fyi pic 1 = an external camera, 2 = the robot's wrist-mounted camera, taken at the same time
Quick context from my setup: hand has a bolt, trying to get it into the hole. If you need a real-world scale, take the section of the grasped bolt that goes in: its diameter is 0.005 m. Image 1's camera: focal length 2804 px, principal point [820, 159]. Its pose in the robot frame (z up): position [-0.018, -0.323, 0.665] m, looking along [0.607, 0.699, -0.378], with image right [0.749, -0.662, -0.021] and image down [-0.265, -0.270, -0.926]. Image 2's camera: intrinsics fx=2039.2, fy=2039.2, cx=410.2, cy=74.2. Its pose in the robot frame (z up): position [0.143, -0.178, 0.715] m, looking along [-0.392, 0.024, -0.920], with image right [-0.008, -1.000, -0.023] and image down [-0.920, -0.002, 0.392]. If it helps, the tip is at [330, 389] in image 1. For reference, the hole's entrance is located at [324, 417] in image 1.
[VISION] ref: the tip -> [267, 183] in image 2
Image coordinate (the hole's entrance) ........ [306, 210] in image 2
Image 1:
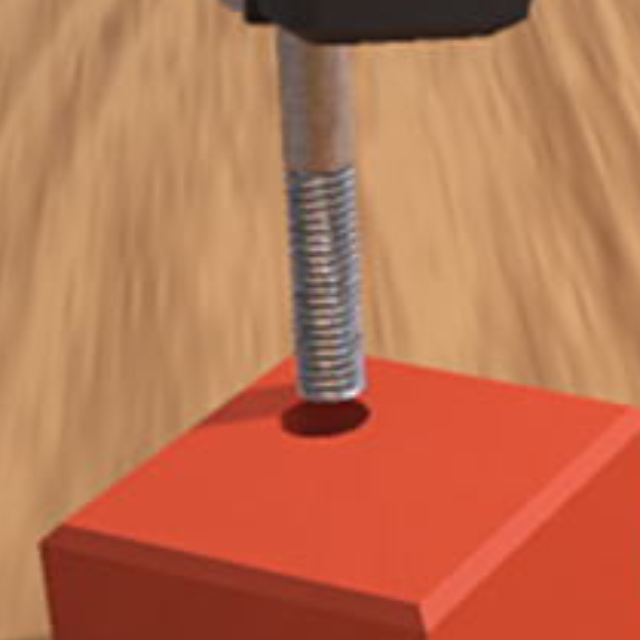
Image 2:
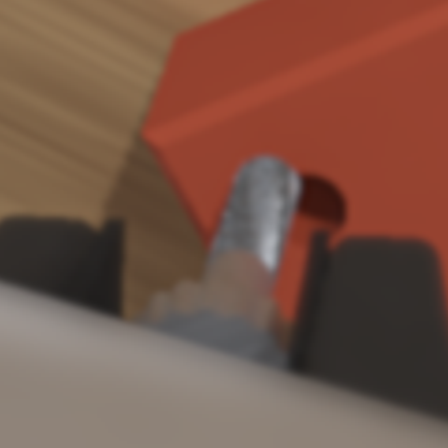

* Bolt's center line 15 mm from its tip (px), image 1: [319, 192]
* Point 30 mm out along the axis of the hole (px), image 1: [284, 16]
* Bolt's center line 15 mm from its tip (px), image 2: [243, 267]
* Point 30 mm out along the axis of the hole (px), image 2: [273, 422]
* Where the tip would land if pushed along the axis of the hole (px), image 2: [267, 182]
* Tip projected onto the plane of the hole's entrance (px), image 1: [330, 392]
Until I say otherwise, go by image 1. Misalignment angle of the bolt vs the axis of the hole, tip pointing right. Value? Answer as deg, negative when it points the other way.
-2
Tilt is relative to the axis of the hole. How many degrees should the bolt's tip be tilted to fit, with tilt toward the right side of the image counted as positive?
2°
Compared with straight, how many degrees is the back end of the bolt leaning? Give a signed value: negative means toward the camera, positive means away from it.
+3°
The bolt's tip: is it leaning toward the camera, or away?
toward
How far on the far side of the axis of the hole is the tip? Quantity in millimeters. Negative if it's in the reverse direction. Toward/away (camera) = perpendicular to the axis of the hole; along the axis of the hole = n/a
3.8
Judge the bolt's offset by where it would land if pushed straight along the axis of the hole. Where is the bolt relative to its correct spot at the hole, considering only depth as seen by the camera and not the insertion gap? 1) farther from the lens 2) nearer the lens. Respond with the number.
1
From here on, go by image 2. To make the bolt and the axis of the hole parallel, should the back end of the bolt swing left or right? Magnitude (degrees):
2° right
